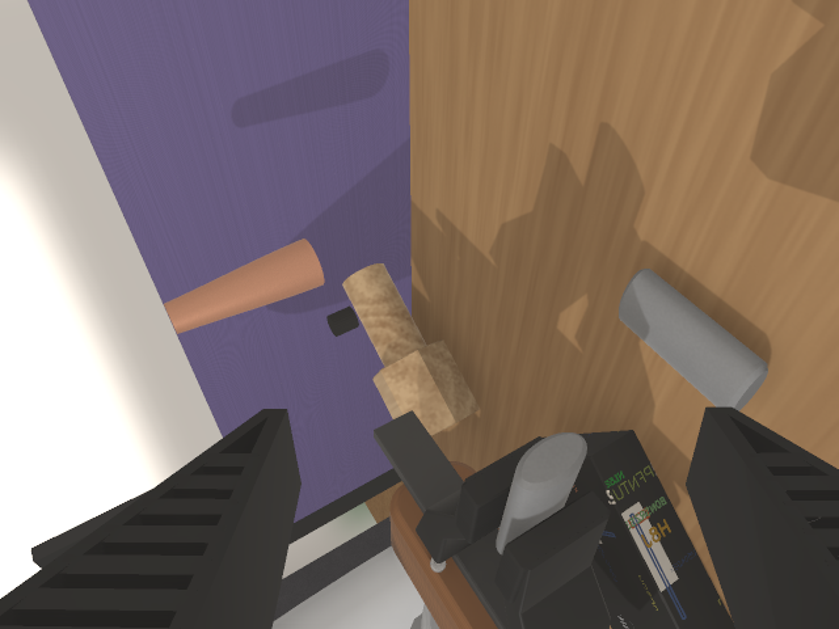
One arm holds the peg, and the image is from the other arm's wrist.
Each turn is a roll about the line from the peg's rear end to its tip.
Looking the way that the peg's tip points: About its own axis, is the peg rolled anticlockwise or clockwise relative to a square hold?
Clockwise
